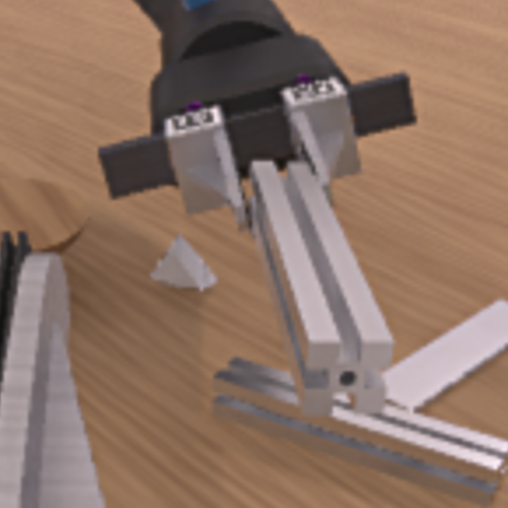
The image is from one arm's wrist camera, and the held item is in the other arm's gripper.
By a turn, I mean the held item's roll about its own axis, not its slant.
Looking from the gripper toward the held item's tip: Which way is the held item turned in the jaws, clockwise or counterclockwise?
counterclockwise
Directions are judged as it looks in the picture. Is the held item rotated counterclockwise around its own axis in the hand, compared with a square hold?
no
